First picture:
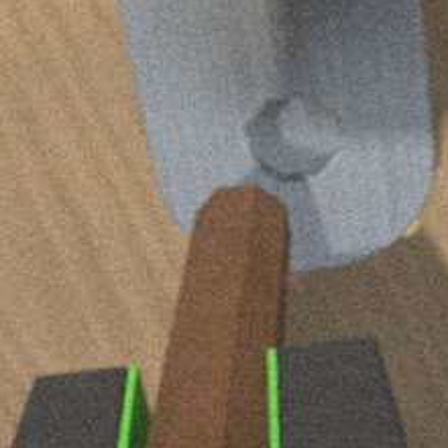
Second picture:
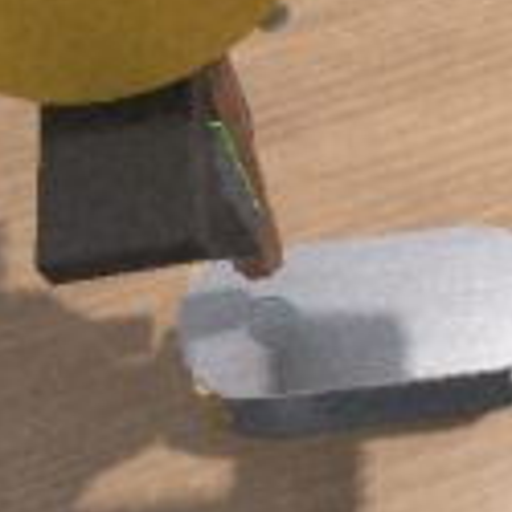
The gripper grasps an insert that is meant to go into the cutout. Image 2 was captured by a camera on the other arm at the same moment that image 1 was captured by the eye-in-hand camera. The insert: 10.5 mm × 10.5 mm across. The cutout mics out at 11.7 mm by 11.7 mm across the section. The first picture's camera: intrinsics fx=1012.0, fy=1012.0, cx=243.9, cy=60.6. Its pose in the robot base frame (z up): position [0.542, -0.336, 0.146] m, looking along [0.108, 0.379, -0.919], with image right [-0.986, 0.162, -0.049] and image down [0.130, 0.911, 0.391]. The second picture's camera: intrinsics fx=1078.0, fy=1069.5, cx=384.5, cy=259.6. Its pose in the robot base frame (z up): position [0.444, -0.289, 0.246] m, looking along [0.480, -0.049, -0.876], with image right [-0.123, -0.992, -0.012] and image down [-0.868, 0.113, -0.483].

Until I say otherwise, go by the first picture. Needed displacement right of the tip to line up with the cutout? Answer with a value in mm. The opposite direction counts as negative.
5.7
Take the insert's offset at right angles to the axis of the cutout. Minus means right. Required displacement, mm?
-5.7 mm
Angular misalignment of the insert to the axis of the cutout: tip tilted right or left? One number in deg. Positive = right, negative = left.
2
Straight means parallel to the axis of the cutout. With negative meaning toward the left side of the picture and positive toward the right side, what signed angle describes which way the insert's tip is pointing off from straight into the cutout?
+2°
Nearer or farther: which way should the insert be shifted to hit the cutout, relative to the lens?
Nearer
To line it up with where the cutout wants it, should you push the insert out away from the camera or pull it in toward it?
Pull in
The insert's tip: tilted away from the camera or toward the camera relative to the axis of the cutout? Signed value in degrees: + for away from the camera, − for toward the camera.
-3
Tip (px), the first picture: (243, 223)
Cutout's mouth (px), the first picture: (293, 139)
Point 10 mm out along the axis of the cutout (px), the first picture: (293, 177)
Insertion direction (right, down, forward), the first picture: [0.05, -0.39, 0.92]
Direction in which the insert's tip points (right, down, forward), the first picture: [0.08, -0.44, 0.90]
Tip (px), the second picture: (258, 257)
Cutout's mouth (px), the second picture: (270, 320)
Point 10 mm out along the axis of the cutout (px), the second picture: (265, 300)
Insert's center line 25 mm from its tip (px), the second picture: (237, 191)
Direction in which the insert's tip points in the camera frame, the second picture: [0.06, 0.51, 0.86]
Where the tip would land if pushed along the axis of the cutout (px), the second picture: (268, 298)
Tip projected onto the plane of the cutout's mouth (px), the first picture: (250, 146)
